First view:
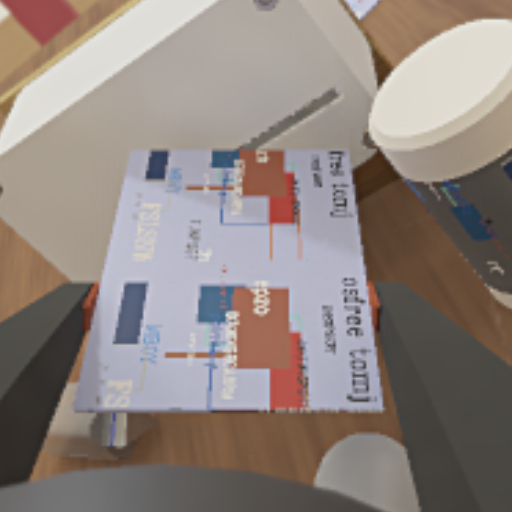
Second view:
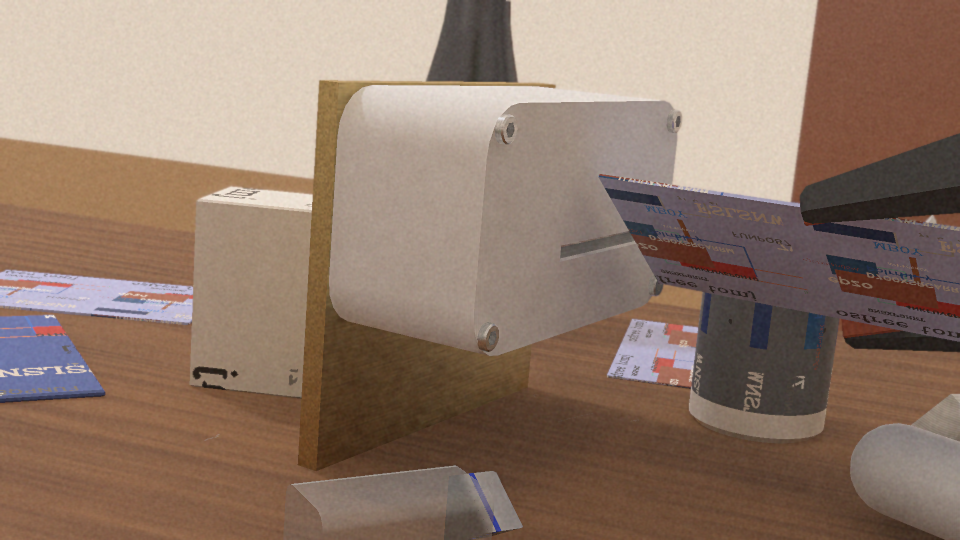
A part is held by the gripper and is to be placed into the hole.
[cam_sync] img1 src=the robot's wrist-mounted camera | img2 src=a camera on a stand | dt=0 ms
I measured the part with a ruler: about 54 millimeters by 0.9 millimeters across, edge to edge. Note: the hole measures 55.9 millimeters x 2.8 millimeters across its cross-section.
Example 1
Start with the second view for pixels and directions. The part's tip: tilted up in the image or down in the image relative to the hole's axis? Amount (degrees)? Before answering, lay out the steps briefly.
Tip at (630, 232)
50 mm back along its center line: (821, 265)
If it were straight, that would be at (821, 265)
The difference has a component of 0.0 px up in the image
At about 4.24 px/mm, that's 0.0 / 4.24 = 0.0 mm
Its tail end leans asin(0.0 / 50) = 0° that way
Final answer: 0 degrees
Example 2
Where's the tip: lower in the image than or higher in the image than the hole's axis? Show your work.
Tip at (630, 232), hole at (613, 241)
Gap along the axis ≈ 4.3 mm
Pushed straight in, it lands at (615, 229)
Its miss has a component of 12.3 px up in the image
Scale that way ≈ 3.87 px/mm
Offset = 12.3 / 3.87 = 3.2 mm
Final answer: higher
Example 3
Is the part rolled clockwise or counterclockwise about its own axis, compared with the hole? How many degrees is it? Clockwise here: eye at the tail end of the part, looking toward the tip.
36 degrees clockwise
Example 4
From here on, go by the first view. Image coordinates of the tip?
(239, 150)
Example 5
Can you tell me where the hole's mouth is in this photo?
(246, 151)
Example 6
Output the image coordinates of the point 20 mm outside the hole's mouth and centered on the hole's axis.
(244, 195)
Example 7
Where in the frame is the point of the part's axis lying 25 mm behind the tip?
(237, 208)
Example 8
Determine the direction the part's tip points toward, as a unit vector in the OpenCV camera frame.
[0.00, -0.59, 0.81]
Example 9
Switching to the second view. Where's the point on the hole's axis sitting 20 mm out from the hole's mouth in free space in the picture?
(684, 254)
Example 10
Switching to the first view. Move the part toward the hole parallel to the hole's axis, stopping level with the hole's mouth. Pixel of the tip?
(240, 141)
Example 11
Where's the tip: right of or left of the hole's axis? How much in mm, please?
1.6 mm left
